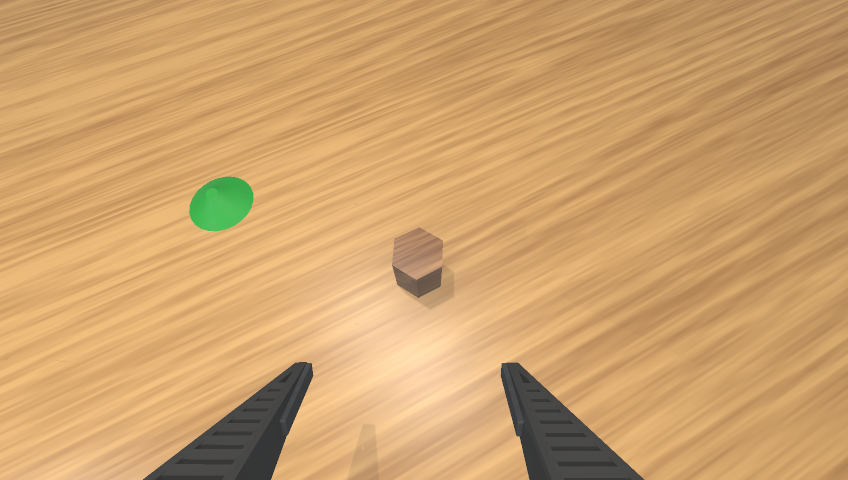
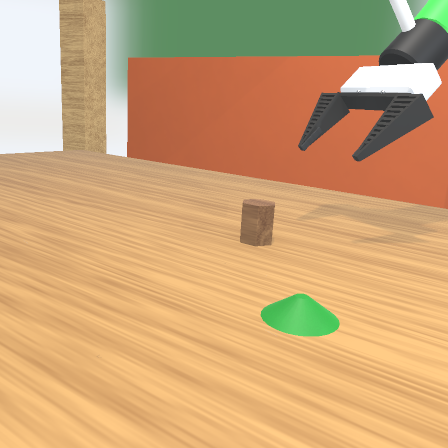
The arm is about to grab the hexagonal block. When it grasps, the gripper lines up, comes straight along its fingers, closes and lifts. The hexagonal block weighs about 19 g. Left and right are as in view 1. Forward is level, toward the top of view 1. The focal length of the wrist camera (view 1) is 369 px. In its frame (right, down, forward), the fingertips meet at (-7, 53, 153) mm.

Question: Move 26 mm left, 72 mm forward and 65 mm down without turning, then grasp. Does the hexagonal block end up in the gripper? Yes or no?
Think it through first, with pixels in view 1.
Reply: Open fingertips: (316, 263) and (434, 262)
Their height above the table: 21 mm
Way in: a finger hits the hexagonal block at (435, 270).
Answer: No

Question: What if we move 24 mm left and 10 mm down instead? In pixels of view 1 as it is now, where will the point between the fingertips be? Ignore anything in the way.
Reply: (353, 371)

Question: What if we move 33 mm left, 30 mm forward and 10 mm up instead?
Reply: (330, 293)

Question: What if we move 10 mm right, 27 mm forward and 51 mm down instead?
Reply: (429, 328)

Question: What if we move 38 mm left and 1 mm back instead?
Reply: (315, 372)
